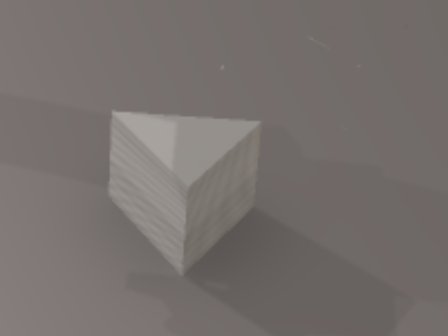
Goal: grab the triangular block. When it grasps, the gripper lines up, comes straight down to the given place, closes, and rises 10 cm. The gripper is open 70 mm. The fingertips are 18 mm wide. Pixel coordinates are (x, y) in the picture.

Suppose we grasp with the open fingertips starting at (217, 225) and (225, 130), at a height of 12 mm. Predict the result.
A finger hits the triangular block on the way in.
